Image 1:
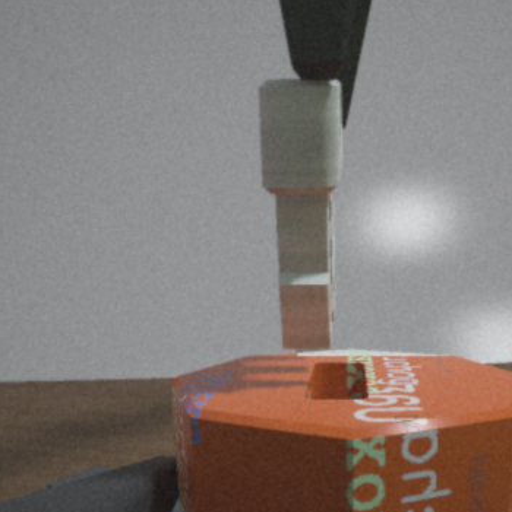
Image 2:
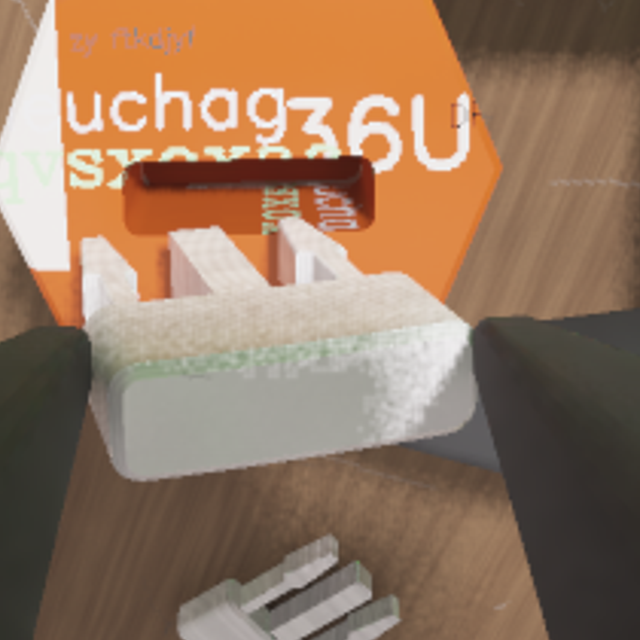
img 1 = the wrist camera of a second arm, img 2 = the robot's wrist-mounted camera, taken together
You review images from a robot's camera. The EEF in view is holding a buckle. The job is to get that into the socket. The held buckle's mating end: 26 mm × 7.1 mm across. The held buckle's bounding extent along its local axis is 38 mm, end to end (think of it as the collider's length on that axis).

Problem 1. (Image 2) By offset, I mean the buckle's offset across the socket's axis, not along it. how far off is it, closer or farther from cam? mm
farther, 5.1 mm
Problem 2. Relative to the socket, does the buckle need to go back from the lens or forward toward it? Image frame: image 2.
Forward toward the lens, 5.1 mm.
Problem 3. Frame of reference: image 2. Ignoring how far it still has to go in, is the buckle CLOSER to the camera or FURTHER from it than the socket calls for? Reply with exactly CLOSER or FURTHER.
FURTHER
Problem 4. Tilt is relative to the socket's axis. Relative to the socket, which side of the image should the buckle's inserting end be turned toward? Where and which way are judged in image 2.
Right
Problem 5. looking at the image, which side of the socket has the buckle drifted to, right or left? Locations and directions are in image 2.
left
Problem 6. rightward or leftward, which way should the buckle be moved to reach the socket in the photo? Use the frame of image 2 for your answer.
rightward
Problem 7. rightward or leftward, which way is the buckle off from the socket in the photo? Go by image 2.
leftward
